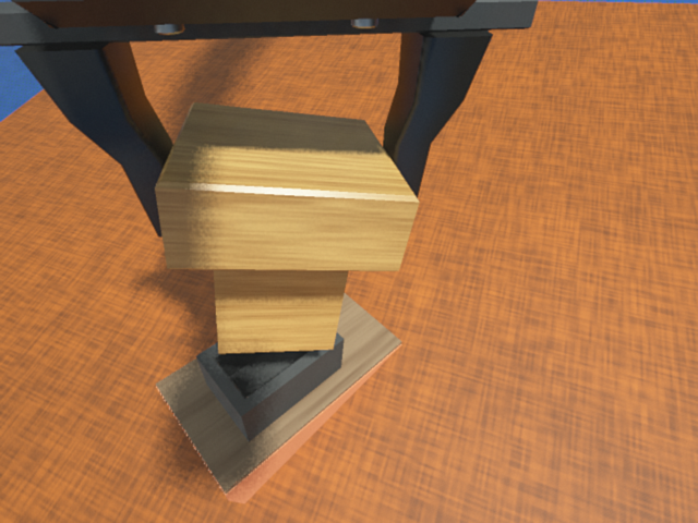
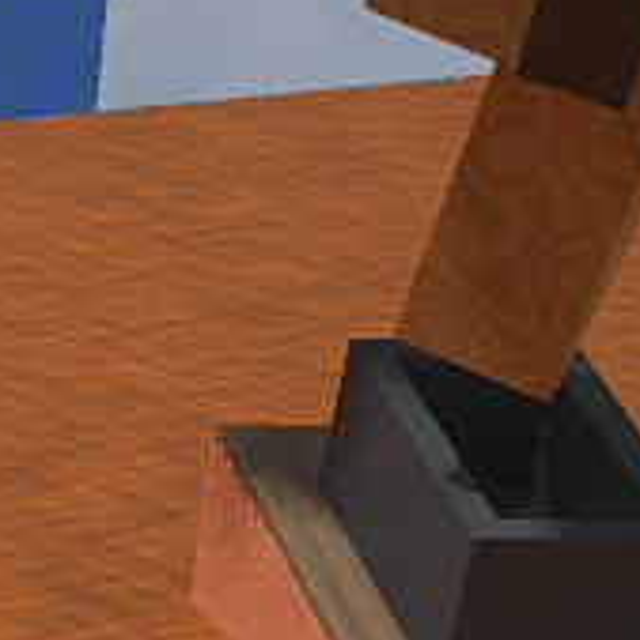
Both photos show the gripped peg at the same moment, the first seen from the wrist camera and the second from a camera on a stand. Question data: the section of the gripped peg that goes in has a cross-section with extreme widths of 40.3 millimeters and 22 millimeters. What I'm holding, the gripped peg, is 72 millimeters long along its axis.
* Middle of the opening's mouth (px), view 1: x=272, y=347
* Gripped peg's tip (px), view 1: x=276, y=328
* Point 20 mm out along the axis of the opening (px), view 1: x=268, y=319
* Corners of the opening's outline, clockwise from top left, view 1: x=214, y=357, x=293, y=306, x=326, y=337, x=245, y=396
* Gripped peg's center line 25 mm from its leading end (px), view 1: x=279, y=277
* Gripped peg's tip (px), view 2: x=511, y=294
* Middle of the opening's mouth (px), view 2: x=527, y=436
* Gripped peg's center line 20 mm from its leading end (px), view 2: x=556, y=178
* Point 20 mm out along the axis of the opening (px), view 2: x=558, y=310
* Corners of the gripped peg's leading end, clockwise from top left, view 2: x=476, y=191, x=625, y=253, x=549, y=403, x=392, y=336
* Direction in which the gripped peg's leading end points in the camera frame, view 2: [-0.19, 0.79, 0.58]
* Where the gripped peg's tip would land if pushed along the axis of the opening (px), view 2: x=478, y=432
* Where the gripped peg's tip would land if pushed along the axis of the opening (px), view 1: x=280, y=359
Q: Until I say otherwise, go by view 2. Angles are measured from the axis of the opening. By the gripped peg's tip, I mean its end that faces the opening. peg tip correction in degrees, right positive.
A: 6
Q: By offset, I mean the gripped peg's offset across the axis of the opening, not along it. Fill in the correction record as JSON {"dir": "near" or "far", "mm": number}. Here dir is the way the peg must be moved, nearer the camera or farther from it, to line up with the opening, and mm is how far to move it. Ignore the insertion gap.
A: {"dir": "far", "mm": 2.2}
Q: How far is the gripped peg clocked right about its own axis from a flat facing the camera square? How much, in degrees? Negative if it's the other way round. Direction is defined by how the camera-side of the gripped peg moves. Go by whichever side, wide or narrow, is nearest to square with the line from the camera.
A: -4
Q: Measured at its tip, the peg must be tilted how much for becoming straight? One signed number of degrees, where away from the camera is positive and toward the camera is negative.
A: -8°
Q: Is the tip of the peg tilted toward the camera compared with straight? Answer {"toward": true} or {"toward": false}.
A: {"toward": false}
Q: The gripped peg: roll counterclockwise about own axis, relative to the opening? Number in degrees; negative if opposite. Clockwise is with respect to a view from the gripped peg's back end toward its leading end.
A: -34
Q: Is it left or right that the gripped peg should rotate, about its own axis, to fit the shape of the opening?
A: Right
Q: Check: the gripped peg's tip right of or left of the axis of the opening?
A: Left
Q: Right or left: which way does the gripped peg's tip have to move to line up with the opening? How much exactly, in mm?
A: 6.6 mm right
